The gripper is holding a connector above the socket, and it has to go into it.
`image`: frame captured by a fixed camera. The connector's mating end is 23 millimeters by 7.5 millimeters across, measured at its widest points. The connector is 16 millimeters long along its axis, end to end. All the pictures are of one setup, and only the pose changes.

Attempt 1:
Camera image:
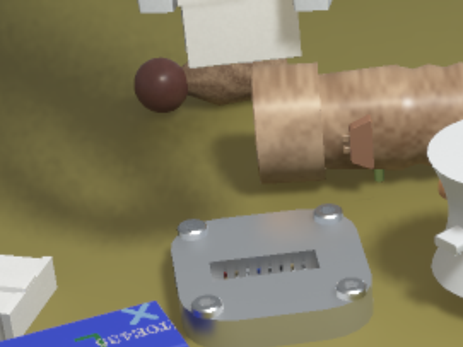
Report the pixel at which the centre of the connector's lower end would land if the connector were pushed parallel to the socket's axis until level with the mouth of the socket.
x=264, y=265

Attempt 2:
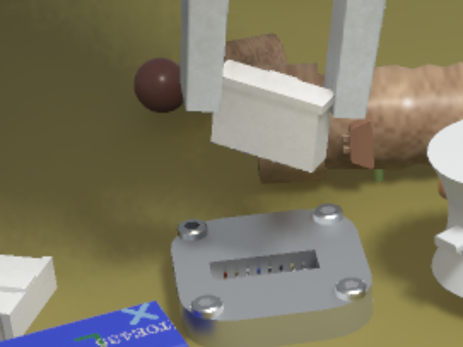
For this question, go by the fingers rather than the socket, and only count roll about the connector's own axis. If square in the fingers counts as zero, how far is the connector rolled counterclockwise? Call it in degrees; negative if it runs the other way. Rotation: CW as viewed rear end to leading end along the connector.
-31
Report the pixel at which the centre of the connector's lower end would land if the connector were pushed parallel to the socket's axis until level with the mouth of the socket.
x=279, y=274

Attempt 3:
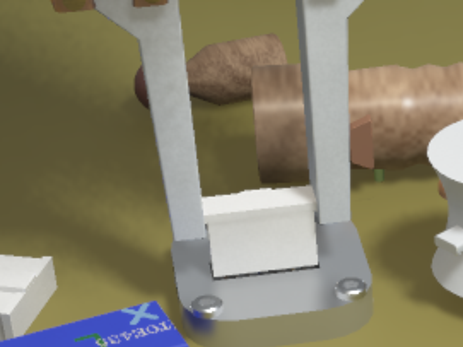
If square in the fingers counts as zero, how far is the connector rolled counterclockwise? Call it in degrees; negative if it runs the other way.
0
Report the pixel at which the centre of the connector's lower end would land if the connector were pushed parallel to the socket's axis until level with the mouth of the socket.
x=264, y=265

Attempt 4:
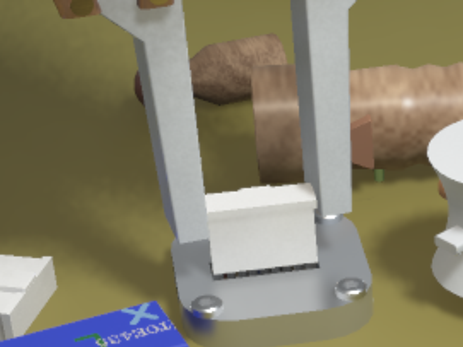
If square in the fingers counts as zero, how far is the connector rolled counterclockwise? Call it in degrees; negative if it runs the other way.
-8
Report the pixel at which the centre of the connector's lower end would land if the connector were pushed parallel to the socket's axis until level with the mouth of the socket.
x=264, y=264

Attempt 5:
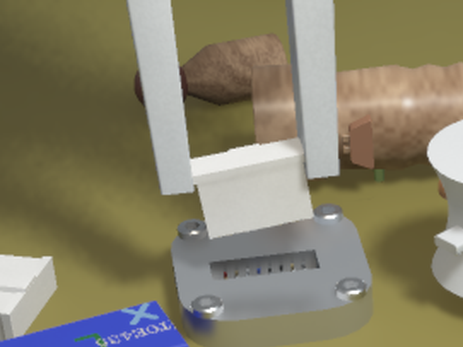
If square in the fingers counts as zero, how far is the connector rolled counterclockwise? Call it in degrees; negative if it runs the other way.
0
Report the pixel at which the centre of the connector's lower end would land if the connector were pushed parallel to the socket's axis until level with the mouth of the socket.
x=264, y=265

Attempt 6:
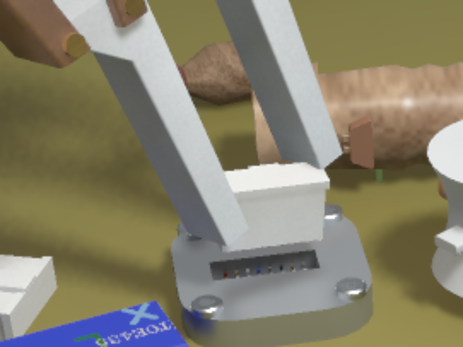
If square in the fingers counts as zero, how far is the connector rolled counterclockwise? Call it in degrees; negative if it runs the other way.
-28
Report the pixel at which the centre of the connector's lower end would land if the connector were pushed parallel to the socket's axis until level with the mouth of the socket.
x=269, y=258

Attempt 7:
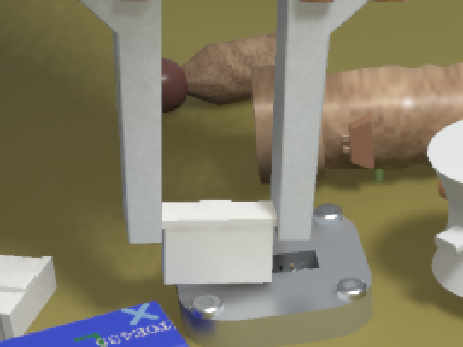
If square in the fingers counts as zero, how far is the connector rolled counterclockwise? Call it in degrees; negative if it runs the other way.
0
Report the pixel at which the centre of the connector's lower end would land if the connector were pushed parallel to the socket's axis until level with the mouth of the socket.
x=217, y=285

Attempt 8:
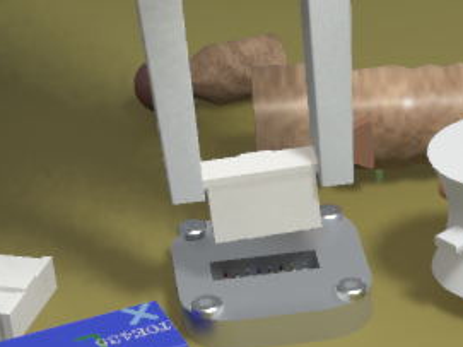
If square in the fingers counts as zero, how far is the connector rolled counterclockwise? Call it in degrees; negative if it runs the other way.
0
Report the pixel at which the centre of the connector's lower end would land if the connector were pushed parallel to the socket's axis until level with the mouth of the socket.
x=271, y=275
